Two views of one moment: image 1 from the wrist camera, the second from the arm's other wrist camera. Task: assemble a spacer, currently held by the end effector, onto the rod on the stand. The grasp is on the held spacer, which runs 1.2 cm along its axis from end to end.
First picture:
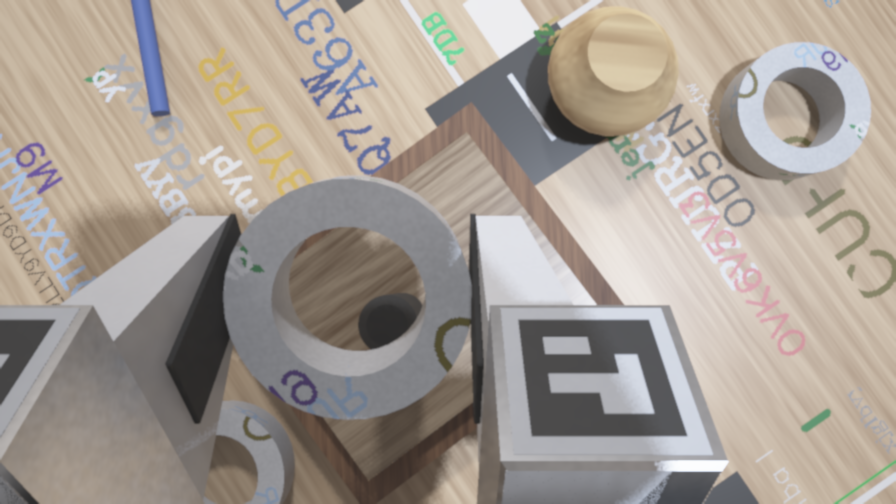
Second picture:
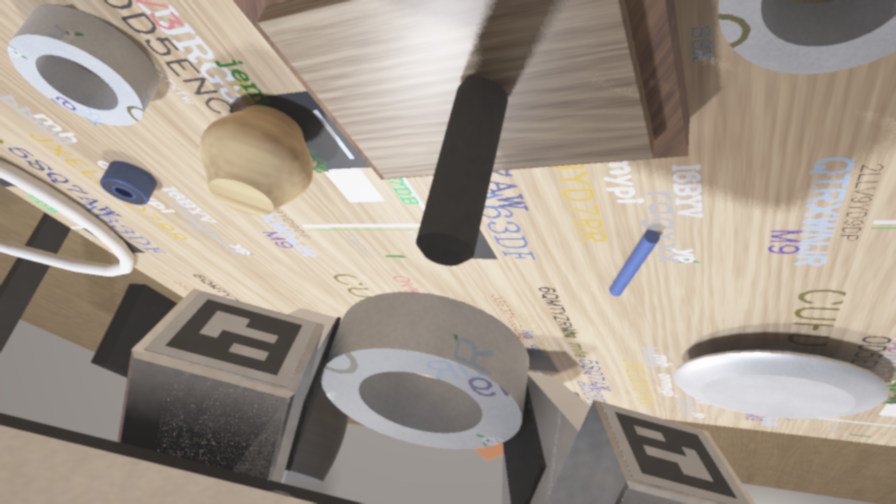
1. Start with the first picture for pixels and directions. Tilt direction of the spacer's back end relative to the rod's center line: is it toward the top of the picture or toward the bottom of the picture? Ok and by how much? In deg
down, 13°
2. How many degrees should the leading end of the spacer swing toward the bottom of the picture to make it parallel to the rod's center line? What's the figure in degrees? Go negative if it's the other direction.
+13
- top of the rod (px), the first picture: [386, 325]
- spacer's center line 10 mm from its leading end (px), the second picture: [421, 396]
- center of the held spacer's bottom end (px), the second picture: [433, 349]
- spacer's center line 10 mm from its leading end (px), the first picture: [350, 300]
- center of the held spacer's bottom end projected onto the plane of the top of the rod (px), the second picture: [450, 275]
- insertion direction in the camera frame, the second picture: [0.21, -0.87, 0.44]
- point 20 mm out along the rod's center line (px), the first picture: [374, 333]
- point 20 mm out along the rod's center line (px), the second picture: [418, 355]
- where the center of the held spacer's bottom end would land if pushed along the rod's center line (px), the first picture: [369, 285]
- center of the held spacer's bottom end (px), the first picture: [357, 285]
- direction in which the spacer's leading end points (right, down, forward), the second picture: [0.19, -0.75, 0.63]
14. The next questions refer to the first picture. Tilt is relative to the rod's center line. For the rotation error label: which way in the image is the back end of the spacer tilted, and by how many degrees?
Right, 2°
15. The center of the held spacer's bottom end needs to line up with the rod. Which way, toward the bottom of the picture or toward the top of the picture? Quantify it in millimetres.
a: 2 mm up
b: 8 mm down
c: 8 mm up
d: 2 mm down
b
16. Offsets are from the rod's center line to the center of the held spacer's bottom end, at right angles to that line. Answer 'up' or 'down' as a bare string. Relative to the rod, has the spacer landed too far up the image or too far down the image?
up
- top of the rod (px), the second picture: [442, 256]
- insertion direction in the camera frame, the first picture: [0.00, 0.06, 1.00]
